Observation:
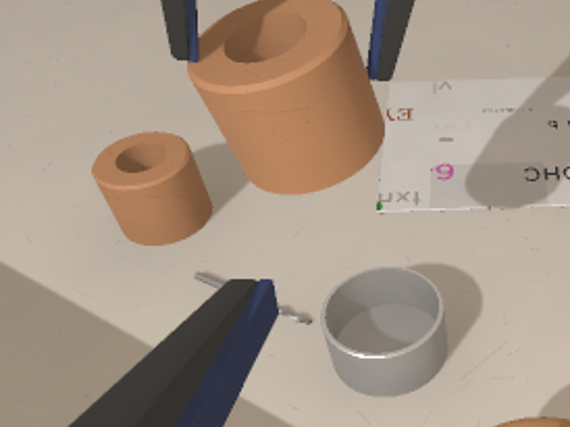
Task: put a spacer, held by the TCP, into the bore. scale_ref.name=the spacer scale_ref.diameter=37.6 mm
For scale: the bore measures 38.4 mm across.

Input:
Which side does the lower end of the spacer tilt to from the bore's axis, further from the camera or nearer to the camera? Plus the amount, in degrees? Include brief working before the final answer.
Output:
Lower end at (314, 143)
30 mm back along its center line: (265, 37)
If it were straight, that would be at (287, 31)
The difference has a component of 1.6 px nearer to the camera
At about 2.15 px/mm, that's 1.6 / 2.15 = 0.7 mm
Its rear end leans asin(0.7 / 30) = 1° that way, so its lower end points further from the camera
So: Further, 1 deg

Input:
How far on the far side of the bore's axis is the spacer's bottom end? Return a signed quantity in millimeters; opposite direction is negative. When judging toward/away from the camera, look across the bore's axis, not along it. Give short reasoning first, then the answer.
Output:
Lower end at (314, 143), bore at (382, 309)
Gap along the axis ≈ 71.7 mm
Pushed straight in, it lands at (358, 325)
Its miss has a component of 10.9 px nearer to the camera
Scale that way ≈ 2.22 px/mm
Offset = 10.9 / 2.22 = 4.9 mm
So: -4.9

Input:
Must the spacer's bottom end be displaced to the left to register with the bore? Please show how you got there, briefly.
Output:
Lower end at (314, 143), bore at (382, 309)
Gap along the axis ≈ 71.7 mm
Pushed straight in, it lands at (358, 325)
Its miss has a component of 27.1 px to the left
Scale that way ≈ 3.04 px/mm
Offset = 27.1 / 3.04 = 8.9 mm
So: No

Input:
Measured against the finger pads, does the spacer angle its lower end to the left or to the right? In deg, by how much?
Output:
Right, 25 deg

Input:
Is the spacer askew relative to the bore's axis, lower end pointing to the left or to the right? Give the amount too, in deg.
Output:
Right, 9 deg
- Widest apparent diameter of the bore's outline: 115 px
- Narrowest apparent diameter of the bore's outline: 83 px
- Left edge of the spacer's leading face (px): (243, 165)
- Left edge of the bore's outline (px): (325, 321)
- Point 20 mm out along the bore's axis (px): (374, 266)
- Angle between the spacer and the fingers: 25 deg
